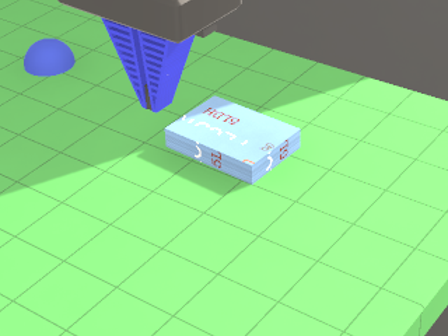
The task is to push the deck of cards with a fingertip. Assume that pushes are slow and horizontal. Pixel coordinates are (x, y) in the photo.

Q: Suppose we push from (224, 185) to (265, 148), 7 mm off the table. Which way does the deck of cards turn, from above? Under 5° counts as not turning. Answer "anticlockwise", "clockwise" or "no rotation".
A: anticlockwise
